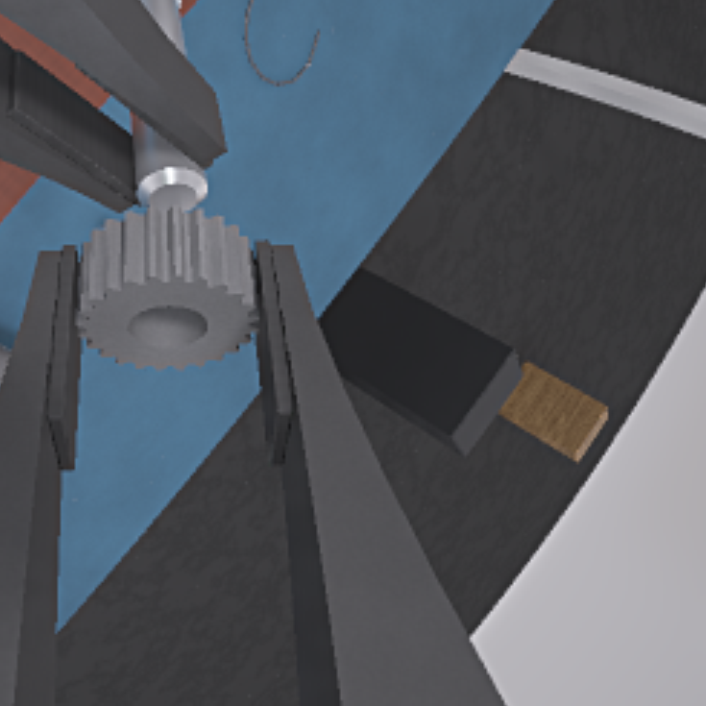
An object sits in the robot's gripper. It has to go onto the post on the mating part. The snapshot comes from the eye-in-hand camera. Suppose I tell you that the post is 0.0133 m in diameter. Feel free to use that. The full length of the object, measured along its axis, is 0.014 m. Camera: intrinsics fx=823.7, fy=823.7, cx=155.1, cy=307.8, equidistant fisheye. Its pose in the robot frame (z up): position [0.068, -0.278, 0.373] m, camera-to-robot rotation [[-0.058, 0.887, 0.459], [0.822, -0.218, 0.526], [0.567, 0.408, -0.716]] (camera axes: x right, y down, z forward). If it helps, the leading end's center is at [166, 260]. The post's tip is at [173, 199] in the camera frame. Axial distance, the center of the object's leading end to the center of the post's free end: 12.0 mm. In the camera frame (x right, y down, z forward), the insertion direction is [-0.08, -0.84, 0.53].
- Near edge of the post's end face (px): [171, 183]
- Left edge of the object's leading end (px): [89, 265]
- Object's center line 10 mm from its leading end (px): [167, 307]
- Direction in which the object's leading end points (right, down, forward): [-0.01, -0.85, 0.53]
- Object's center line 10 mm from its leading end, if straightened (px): [171, 307]
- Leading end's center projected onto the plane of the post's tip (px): [160, 208]
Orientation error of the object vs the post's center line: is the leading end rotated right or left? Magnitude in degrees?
4° right
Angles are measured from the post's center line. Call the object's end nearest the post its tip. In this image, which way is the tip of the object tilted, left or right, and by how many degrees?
Right, 4 degrees
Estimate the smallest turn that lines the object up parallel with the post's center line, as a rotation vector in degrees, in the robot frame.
[-3, -1, 2]
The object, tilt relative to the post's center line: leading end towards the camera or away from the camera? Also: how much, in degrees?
0°
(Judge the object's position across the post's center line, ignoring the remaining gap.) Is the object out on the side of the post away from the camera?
Yes
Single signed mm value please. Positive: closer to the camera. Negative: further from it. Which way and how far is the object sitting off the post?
-2
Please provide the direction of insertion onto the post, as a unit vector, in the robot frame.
[-0.50, 0.40, -0.77]
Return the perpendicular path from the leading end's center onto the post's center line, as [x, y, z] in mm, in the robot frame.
[-2.4, 1.2, 2.1]
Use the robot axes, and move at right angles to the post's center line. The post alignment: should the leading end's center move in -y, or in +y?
+y
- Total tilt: 4°
